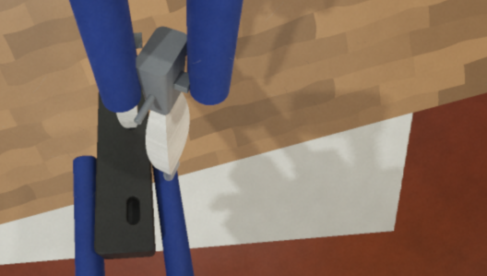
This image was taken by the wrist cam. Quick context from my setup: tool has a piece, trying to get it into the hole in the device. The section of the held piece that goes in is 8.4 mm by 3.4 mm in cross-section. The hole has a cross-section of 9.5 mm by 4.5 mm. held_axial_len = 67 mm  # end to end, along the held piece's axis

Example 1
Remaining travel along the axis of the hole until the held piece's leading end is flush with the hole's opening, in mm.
Hard to tell from nearly end-on: probably 0 to 14 mm. A look from the side would help.
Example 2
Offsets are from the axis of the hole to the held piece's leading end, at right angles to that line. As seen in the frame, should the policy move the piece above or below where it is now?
Below
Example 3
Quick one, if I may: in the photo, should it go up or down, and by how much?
Down, 12.8 mm
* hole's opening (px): [133, 209]
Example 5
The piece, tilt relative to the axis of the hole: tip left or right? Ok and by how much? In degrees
right, 3 degrees
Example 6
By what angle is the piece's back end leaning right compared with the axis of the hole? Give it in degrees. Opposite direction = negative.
-3
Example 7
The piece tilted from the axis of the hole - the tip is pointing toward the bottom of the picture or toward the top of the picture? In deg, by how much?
down, 5 degrees
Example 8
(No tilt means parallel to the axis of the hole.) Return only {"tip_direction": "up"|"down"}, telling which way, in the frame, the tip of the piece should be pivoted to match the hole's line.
{"tip_direction": "up"}
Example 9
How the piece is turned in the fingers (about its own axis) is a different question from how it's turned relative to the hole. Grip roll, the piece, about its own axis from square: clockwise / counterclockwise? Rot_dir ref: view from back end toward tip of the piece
clockwise
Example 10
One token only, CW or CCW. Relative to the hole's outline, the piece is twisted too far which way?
CW
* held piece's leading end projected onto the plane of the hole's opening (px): [171, 173]
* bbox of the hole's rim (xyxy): [126, 196, 139, 224]
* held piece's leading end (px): [171, 170]
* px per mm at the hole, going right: 2.8
